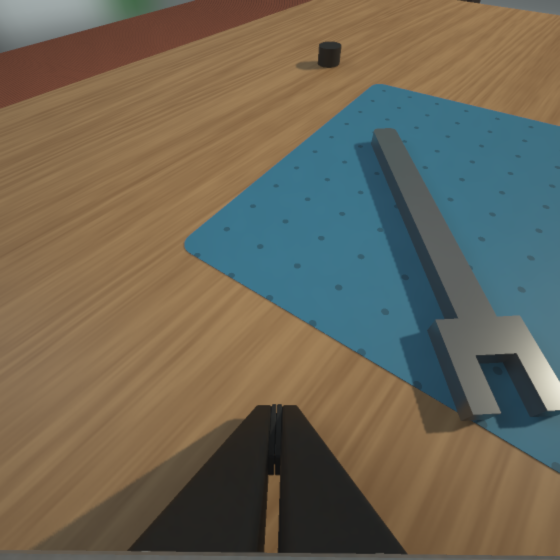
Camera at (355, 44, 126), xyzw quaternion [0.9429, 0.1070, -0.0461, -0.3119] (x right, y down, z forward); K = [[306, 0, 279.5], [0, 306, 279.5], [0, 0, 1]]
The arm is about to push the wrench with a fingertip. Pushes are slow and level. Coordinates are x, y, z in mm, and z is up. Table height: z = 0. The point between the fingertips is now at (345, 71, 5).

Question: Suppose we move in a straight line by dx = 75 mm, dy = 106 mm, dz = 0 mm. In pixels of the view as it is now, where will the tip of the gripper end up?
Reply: (458, 241)

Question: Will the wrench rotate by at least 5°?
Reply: Yes
